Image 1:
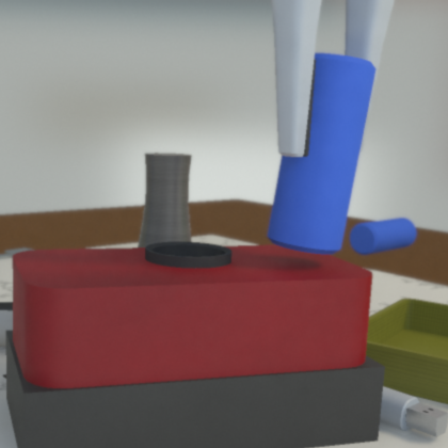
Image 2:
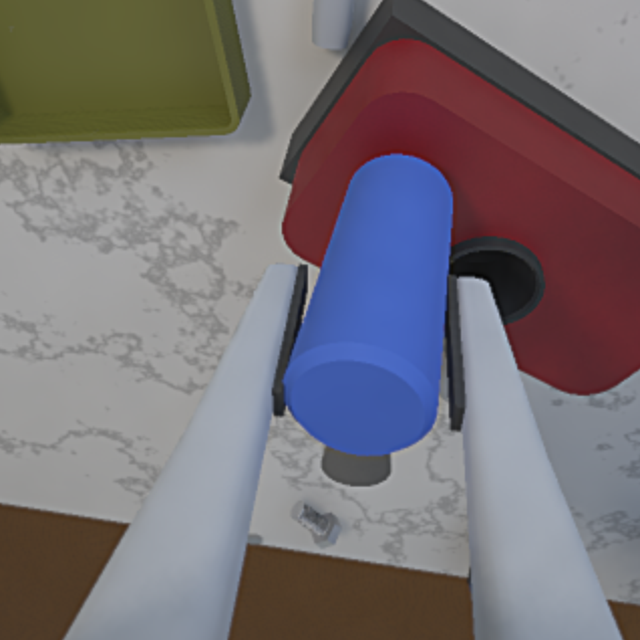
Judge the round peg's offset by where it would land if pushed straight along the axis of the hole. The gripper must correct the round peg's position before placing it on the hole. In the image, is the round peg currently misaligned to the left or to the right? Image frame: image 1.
To the right

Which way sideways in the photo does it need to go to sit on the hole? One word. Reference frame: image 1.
left

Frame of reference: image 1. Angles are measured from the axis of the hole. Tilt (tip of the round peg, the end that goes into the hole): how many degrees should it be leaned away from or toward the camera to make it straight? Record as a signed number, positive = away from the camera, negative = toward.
2°

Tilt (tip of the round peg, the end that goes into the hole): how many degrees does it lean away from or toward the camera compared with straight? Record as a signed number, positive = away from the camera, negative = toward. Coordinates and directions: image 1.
-2°

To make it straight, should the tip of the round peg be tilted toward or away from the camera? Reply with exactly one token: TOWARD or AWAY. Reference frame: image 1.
AWAY

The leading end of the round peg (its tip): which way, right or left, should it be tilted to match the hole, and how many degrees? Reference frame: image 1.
Right, 7°
